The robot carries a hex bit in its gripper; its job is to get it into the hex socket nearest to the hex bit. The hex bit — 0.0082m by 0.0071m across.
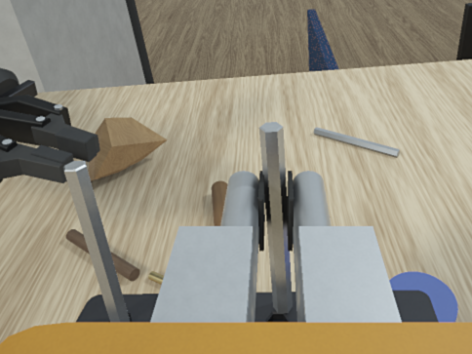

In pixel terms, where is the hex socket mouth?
(277, 320)

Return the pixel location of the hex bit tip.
(282, 307)

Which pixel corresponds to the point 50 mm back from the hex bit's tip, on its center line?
(276, 210)

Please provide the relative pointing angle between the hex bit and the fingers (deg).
91 degrees

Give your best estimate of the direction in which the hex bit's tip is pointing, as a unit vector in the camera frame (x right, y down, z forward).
[0.05, 0.90, 0.44]

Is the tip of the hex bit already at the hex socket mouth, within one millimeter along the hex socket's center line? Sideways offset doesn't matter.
yes

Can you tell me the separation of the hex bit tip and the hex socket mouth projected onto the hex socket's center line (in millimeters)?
0 mm

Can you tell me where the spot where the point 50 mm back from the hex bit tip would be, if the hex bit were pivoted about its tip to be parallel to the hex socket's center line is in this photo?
(275, 208)

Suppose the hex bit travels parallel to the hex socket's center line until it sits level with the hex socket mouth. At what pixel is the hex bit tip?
(282, 307)

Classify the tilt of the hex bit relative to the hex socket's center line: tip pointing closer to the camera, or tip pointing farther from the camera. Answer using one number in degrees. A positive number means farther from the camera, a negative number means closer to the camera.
1

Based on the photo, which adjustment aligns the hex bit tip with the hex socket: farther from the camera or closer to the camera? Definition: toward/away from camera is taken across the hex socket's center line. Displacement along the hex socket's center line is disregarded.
closer
